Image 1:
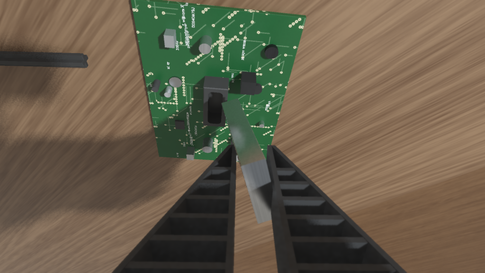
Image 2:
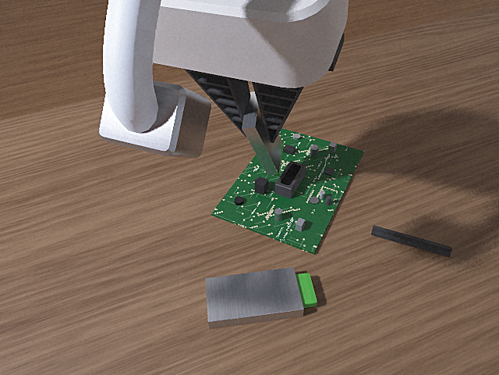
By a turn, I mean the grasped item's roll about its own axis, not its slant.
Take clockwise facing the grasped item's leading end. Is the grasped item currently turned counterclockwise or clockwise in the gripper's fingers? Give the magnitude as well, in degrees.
15° clockwise
